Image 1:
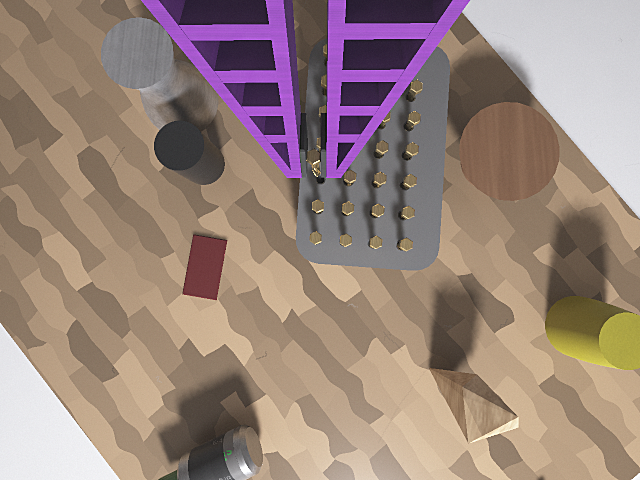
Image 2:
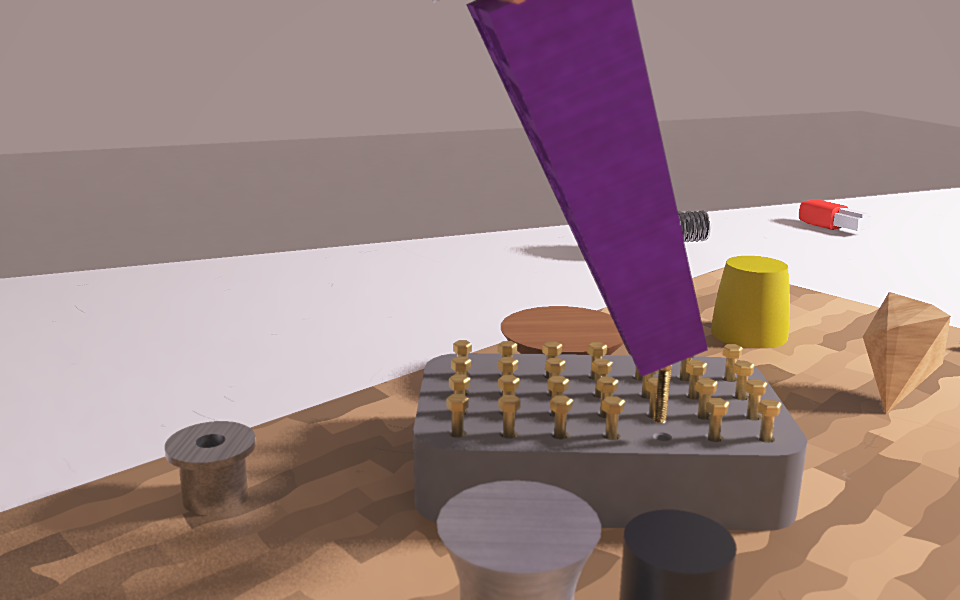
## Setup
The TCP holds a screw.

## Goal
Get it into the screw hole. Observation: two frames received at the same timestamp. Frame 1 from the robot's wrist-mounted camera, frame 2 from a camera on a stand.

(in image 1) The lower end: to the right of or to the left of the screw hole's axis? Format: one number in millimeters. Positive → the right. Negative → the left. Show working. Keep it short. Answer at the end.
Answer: Lower end at [316, 172], screw hole at [320, 179]
Gap along the axis ≈ 5.1 mm
Pushed straight in, it lands at [317, 175]
Its miss has a component of 3.3 px to the left
Scale that way ≈ 2.37 px/mm
Offset = 3.3 / 2.37 = 1.4 mm
Answer: -1.4

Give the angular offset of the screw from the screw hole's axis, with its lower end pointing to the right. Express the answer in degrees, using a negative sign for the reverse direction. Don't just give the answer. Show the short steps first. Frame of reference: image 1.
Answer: Lower end at [316, 172]
20 mm back along its center line: [314, 160]
If it were straight, that would be at [315, 159]
The difference has a component of 1.4 px to the left
At about 2.86 px/mm, that's 1.4 / 2.86 = 0.5 mm
Its rear end leans asin(0.5 / 20) = 1° that way, so its lower end points to the right
Answer: 1

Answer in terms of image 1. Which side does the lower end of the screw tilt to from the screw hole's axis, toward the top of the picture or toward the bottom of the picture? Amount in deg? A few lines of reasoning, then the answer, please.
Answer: Lower end at [316, 172]
20 mm back along its center line: [314, 160]
If it were straight, that would be at [315, 159]
The difference has a component of 0.9 px toward the bottom of the picture
At about 2.83 px/mm, that's 0.9 / 2.83 = 0.3 mm
Its rear end leans asin(0.3 / 20) = 1° that way, so its lower end points toward the top of the picture
Answer: 1° up

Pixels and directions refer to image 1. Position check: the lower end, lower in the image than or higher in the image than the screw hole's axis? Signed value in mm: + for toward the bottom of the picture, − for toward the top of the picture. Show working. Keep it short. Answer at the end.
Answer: Lower end at [316, 172], screw hole at [320, 179]
Gap along the axis ≈ 5.1 mm
Pushed straight in, it lands at [317, 175]
Its miss has a component of 3.5 px toward the top of the picture
Scale that way ≈ 2.36 px/mm
Offset = 3.5 / 2.36 = 1.5 mm
Answer: -1.5
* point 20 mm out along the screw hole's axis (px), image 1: [319, 167]
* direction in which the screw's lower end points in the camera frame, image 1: [0.03, 0.02, 1.00]
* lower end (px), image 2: [659, 420]
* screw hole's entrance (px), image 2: [662, 436]
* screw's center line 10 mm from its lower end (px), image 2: [663, 383]
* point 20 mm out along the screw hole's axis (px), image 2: [668, 361]
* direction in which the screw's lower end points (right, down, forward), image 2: [-0.03, 0.94, 0.35]
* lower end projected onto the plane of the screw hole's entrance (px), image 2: [657, 439]
